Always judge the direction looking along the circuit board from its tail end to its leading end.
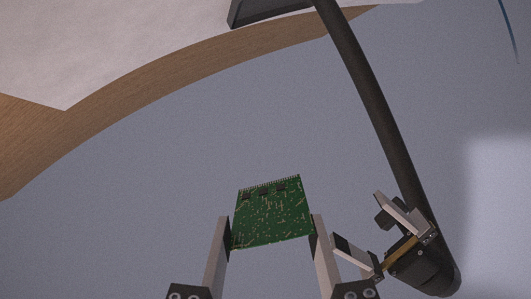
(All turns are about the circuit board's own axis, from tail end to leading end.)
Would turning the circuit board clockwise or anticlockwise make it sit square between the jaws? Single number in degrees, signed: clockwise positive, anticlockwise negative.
16

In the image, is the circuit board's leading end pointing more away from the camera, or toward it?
away
